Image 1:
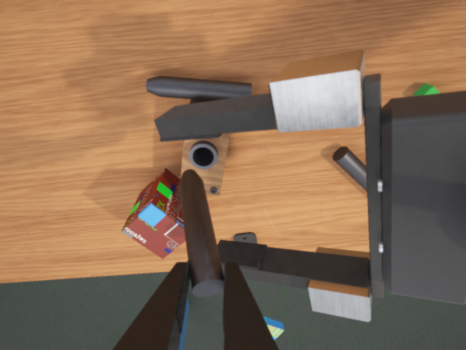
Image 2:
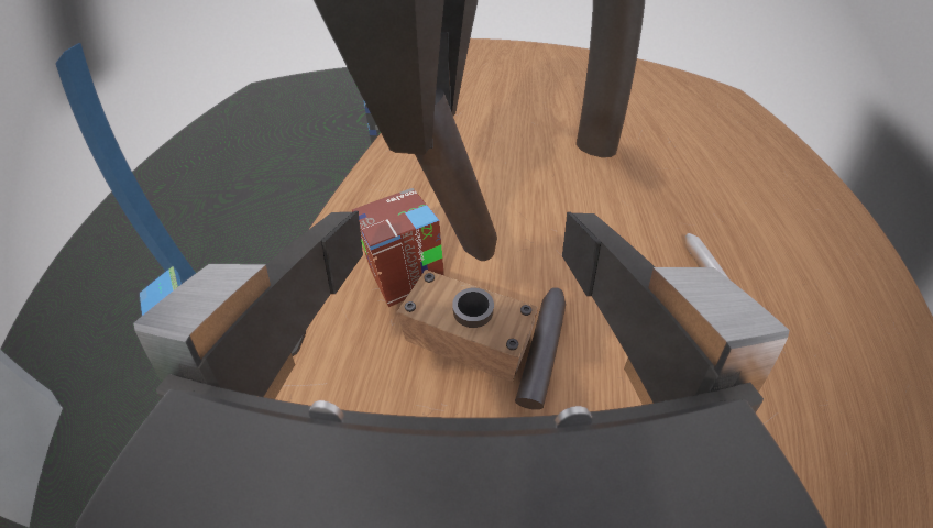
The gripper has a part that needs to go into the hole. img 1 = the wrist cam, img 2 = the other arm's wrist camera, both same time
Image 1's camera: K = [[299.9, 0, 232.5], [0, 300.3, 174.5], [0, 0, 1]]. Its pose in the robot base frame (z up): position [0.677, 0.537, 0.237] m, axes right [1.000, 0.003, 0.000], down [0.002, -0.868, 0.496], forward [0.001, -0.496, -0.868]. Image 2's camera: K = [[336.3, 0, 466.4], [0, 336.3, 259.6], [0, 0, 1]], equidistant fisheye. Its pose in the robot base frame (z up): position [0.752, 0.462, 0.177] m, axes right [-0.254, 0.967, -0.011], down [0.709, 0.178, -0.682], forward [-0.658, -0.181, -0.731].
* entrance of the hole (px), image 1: (203,156)
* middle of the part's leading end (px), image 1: (189,174)
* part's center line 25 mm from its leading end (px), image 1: (194,203)
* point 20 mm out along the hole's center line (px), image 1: (200,170)
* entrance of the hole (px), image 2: (473,303)
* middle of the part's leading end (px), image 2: (484,252)
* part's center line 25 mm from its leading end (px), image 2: (469,216)
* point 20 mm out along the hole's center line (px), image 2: (473,278)
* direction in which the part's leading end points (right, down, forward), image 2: [0.28, 0.53, 0.80]
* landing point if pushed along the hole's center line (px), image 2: (482,296)
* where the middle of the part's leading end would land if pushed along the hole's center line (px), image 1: (195,152)

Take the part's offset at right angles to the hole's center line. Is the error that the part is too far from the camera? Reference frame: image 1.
No

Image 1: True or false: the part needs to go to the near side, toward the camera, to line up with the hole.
False

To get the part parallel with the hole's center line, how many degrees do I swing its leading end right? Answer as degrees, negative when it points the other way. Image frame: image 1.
15

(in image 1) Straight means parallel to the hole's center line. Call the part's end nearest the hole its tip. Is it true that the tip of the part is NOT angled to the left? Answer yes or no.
no

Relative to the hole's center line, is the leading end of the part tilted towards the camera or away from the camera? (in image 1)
towards

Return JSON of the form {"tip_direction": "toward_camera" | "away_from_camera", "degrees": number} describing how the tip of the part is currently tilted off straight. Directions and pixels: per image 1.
{"tip_direction": "toward_camera", "degrees": 10}

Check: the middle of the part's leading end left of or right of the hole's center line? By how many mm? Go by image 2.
4.7 mm right

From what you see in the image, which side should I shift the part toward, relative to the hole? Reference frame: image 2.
The left

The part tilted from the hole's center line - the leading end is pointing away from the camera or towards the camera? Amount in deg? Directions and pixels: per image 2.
10 degrees away

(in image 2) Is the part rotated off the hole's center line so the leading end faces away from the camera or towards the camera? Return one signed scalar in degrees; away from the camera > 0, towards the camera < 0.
10
